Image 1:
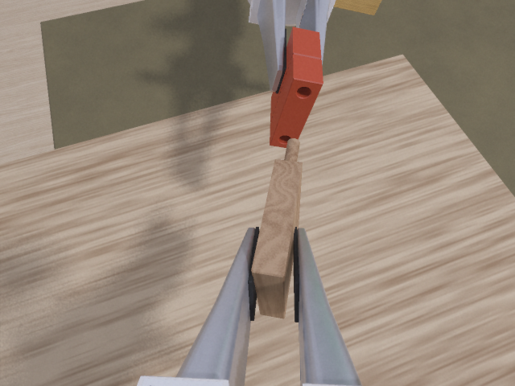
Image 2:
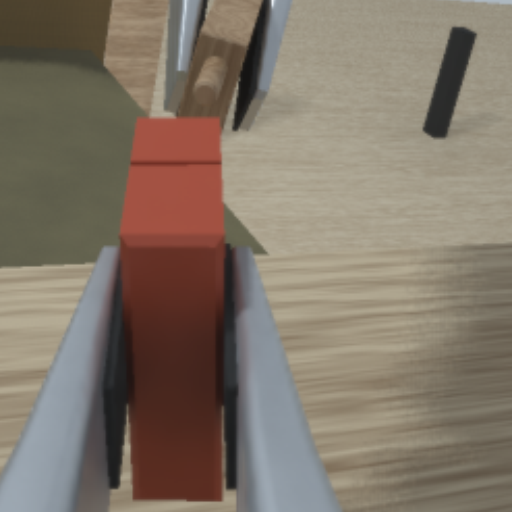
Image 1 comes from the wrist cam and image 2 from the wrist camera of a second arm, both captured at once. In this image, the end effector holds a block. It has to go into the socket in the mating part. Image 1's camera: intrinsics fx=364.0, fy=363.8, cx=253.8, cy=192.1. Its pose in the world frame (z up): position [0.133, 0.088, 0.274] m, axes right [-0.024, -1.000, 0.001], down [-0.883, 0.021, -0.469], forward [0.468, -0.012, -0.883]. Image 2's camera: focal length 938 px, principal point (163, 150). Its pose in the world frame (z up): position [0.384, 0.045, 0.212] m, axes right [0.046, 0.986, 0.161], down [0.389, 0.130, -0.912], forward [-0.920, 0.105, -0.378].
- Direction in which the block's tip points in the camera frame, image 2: [-0.19, 0.44, -0.88]

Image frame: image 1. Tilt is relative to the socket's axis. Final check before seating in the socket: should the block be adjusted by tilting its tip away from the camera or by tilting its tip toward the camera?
It should be adjusted by tilting its tip 2.2° toward the camera.

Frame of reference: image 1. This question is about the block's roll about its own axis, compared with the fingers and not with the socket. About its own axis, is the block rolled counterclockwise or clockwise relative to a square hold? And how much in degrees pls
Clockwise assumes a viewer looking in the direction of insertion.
Clockwise, 0.2°
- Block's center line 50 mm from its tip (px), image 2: (218, 73)
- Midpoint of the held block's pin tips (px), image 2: (184, 166)

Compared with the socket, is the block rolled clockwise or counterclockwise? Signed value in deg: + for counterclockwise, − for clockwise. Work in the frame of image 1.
15.0

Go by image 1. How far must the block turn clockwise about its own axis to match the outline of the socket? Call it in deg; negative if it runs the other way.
15.0
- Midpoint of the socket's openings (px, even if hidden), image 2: (180, 238)
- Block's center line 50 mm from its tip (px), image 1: (274, 275)
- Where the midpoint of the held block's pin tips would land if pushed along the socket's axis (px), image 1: (292, 119)
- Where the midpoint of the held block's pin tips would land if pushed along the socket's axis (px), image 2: (181, 242)
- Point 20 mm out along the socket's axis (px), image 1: (294, 151)
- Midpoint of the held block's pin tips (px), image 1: (293, 166)

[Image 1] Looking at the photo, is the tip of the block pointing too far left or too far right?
It's pointing too far right.

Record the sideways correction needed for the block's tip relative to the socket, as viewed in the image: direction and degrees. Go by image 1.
Left, 8.3°

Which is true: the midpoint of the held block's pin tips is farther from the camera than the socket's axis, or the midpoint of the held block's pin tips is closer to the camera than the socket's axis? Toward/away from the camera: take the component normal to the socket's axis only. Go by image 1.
Farther
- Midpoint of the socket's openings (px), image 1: (293, 118)
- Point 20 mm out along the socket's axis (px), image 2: (182, 182)

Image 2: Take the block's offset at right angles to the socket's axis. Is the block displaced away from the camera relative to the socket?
Yes

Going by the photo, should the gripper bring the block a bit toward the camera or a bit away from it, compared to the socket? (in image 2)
A bit toward the camera, 1 mm.
